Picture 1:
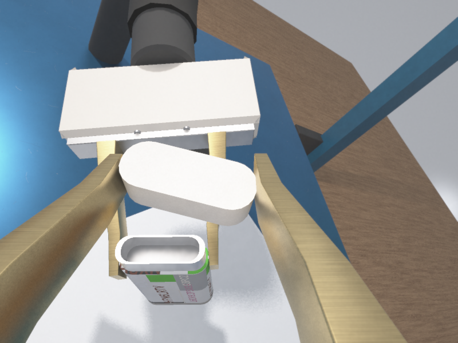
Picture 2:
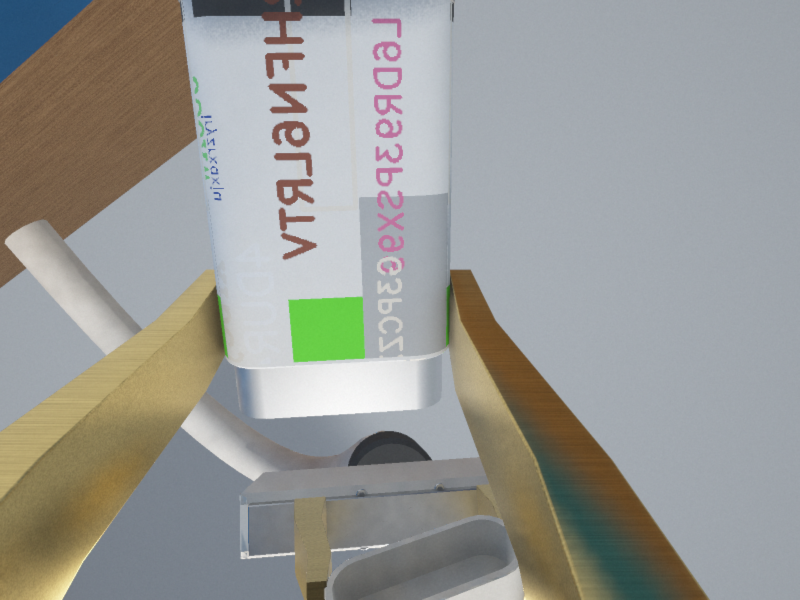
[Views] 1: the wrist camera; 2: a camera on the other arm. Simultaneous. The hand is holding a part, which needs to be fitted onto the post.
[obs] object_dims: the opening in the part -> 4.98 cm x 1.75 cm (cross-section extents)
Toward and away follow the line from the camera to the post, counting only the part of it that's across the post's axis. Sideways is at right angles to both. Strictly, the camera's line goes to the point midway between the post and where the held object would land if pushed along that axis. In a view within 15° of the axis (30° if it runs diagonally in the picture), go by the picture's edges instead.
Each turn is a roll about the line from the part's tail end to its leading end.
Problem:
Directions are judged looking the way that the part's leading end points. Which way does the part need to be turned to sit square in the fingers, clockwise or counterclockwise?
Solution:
Counterclockwise
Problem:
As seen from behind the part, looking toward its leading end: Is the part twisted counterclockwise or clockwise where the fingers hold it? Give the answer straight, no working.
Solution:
Clockwise
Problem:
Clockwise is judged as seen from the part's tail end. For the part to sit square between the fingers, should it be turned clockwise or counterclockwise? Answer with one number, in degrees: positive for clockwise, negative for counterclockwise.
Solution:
-14
